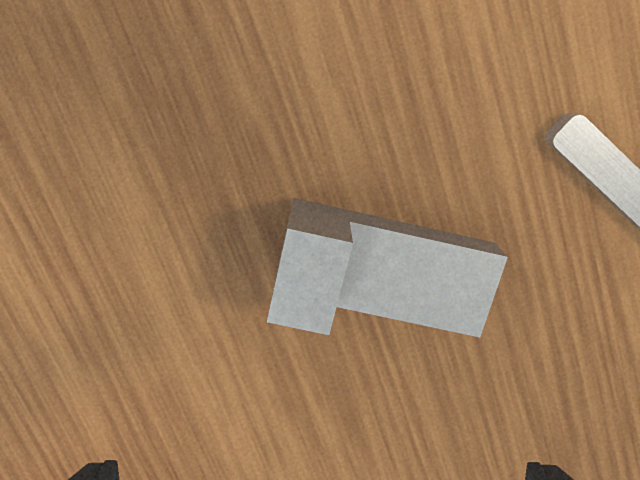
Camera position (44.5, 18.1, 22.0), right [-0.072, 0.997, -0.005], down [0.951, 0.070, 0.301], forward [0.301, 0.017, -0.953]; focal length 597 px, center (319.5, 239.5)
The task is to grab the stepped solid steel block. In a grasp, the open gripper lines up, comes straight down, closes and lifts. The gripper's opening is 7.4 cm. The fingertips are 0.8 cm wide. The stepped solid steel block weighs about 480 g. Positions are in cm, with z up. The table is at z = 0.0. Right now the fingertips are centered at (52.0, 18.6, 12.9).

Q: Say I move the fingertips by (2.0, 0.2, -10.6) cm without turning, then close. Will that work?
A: No

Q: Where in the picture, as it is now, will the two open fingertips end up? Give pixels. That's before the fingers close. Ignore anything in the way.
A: (221, 323) and (424, 324)

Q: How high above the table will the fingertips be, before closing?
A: 2.3 cm

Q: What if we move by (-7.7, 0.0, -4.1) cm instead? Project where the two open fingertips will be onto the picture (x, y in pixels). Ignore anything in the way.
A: (173, 39) and (525, 39)

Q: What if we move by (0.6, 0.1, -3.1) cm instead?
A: (167, 410) and (481, 411)
